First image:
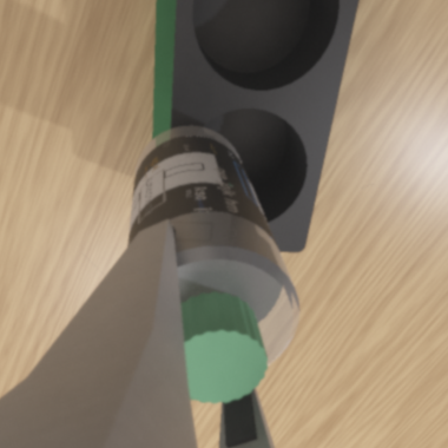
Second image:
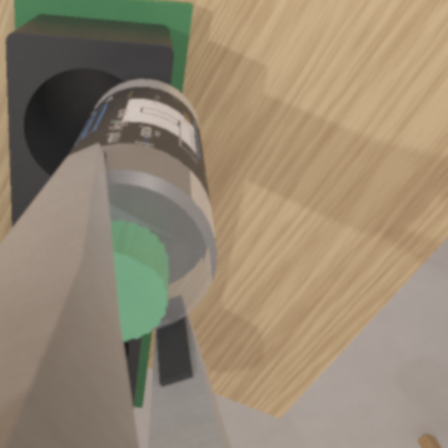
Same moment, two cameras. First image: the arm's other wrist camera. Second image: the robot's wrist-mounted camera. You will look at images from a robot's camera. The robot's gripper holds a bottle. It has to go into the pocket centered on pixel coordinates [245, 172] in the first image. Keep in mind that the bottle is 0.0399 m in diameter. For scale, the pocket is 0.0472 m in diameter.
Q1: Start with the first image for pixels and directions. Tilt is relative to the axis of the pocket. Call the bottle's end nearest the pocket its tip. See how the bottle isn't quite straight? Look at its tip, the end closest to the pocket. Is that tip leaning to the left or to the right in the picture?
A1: Left
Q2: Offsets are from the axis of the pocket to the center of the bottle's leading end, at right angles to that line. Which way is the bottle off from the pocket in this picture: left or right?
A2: left
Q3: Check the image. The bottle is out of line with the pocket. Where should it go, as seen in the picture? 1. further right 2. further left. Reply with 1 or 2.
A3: 1
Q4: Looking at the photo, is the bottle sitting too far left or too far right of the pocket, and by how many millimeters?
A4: Too far left, 21.0 mm
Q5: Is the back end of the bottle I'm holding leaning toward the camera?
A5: No.
